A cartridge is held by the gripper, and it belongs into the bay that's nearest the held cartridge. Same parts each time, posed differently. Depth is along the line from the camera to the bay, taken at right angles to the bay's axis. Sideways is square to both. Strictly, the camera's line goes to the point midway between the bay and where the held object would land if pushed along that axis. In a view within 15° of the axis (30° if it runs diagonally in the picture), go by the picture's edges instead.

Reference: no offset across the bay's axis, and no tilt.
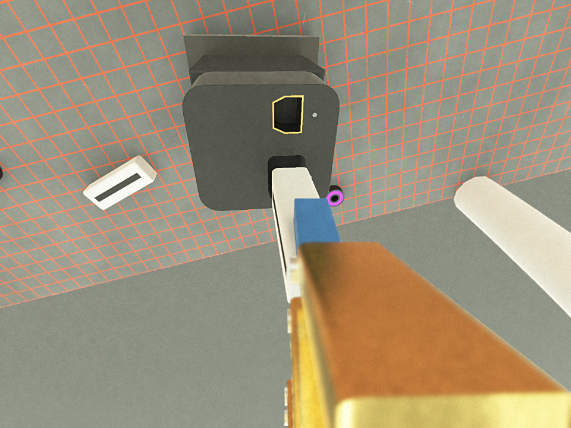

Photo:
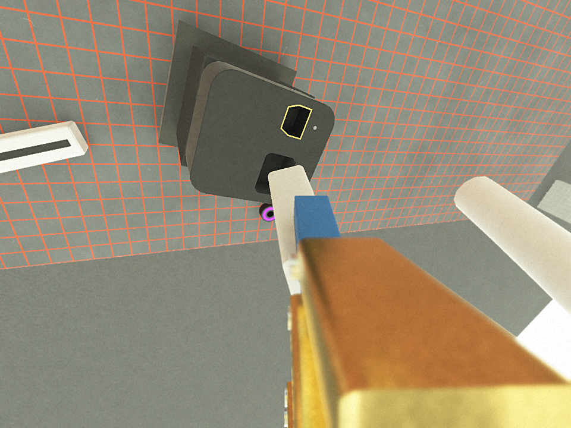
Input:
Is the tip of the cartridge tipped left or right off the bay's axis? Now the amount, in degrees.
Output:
12° right

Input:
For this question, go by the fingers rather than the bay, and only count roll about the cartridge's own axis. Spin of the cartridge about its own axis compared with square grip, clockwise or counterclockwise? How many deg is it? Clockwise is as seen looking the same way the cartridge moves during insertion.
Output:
12° counterclockwise
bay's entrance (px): [275, 175]
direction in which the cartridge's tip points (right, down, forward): [-0.13, -0.58, 0.81]

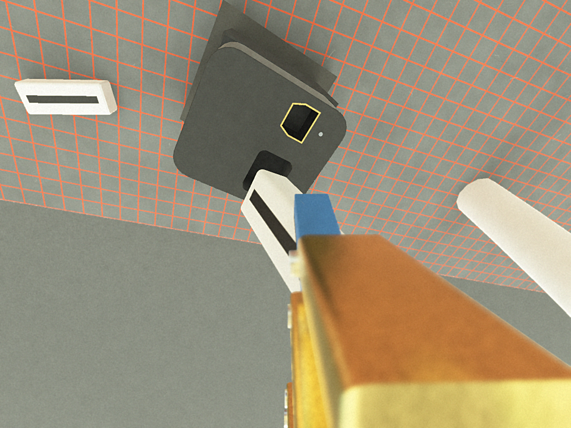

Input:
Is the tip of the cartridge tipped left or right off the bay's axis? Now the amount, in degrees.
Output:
20° left

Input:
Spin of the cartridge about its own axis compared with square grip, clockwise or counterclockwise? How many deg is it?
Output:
29° clockwise

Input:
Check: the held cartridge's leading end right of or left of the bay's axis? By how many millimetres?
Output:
2.3 mm left
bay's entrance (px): [266, 176]
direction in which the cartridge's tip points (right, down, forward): [-0.43, -0.52, 0.74]

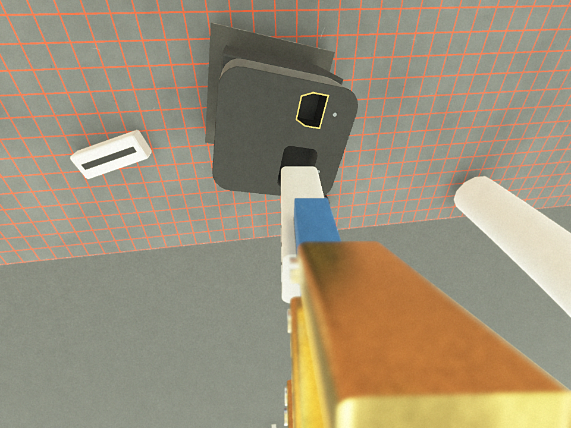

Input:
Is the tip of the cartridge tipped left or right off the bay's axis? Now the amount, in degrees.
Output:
7° right

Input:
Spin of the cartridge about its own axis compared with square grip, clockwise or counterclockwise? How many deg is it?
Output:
0°

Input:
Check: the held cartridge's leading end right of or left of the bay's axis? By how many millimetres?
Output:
2.9 mm left
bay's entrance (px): [297, 168]
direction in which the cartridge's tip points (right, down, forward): [-0.02, -0.59, 0.81]

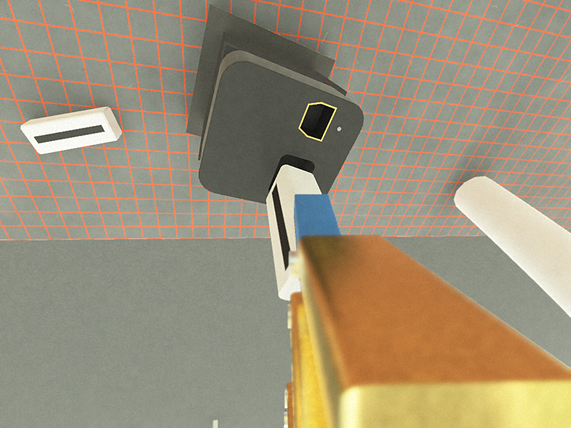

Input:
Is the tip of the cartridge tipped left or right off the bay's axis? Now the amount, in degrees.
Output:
3° right

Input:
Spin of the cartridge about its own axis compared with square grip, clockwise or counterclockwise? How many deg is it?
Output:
23° clockwise

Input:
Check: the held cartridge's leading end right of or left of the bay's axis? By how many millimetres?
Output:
2.6 mm left
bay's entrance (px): [291, 179]
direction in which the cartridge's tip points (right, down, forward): [-0.13, -0.58, 0.81]

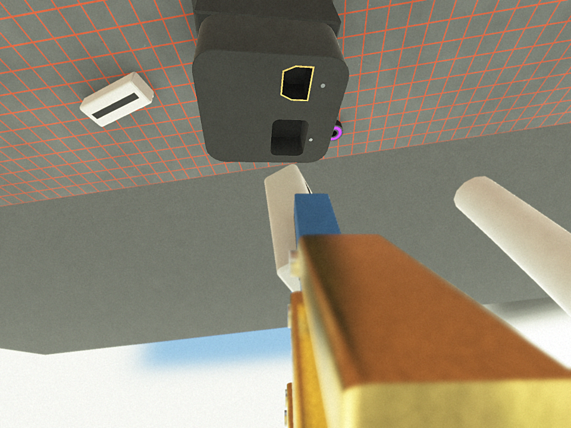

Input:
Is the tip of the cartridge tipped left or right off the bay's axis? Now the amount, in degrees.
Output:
5° left

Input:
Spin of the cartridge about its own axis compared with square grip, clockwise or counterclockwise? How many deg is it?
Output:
29° counterclockwise

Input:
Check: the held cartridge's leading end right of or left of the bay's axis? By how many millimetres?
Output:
2.9 mm left
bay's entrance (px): [288, 138]
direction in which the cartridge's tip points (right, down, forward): [-0.13, -0.58, 0.81]

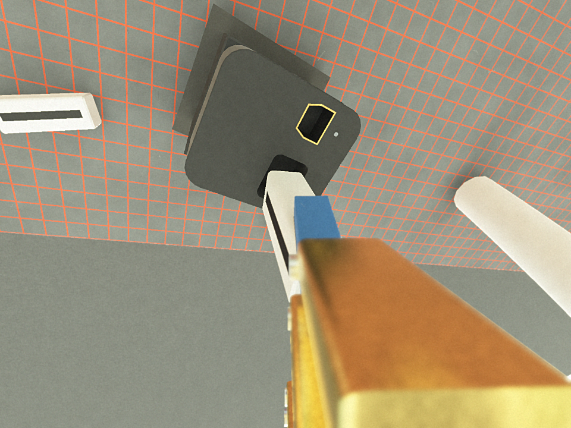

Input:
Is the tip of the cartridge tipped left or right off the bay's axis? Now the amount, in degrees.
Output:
1° left

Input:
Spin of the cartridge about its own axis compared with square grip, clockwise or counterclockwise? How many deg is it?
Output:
10° clockwise

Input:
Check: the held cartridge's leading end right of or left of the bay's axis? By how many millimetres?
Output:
2.3 mm left
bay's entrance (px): [282, 181]
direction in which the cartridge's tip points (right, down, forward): [-0.22, -0.54, 0.81]

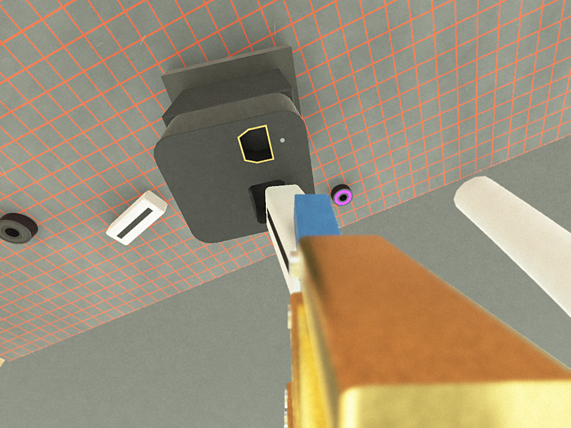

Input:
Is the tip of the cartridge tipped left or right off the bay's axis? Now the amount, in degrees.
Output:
6° left

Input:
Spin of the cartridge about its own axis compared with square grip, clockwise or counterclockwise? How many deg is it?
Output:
0°

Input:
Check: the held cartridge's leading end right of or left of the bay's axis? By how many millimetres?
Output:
5.8 mm right
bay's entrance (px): [270, 202]
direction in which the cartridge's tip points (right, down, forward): [-0.21, -0.39, 0.90]
